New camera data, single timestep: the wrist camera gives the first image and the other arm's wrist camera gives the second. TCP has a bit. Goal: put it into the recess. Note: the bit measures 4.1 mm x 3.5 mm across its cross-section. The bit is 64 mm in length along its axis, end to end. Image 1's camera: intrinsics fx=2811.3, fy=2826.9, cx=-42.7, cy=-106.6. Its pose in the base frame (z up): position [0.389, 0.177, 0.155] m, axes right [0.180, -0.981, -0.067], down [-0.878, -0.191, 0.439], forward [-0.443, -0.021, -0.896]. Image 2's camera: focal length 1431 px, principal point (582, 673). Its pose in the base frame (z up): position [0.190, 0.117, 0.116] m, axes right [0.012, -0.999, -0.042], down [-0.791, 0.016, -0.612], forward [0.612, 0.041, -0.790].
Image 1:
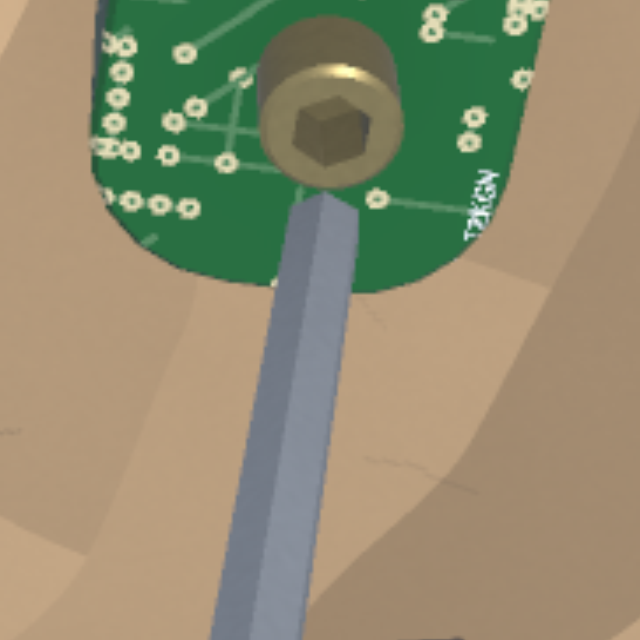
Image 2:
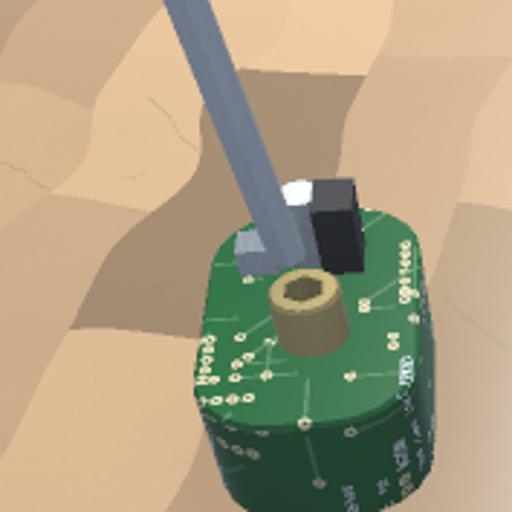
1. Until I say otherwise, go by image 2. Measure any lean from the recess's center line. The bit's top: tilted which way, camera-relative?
Away from the camera.

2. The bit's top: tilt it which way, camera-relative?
Toward the camera.

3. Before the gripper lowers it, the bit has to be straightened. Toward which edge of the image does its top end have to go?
Right

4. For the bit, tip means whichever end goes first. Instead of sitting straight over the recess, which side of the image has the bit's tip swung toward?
Right

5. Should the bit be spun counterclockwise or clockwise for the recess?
Clockwise

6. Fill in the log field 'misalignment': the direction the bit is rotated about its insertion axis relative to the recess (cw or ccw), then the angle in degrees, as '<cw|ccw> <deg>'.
ccw 9

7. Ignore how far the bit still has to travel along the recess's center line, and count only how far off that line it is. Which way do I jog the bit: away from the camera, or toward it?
away

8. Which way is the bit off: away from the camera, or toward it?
toward

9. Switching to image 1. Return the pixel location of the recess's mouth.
(331, 131)

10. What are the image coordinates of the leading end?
(324, 223)

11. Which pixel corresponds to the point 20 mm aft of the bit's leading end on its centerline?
(290, 431)

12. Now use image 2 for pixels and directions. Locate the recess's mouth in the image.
(303, 289)

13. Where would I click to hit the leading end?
(288, 259)

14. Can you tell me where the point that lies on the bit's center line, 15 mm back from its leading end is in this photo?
(234, 122)

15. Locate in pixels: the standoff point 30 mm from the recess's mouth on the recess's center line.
(236, 9)

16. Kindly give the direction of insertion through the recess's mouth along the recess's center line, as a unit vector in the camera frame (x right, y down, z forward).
[0.04, 0.61, 0.79]

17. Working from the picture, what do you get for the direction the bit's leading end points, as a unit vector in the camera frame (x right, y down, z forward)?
[0.18, 0.63, 0.75]

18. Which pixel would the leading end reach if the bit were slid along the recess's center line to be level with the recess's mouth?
(299, 303)

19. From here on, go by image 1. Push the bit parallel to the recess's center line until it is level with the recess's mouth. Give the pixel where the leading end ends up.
(319, 168)

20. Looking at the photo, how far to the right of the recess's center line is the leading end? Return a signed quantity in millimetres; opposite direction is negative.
-0.8

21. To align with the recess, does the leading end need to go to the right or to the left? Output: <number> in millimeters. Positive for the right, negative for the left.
0.8
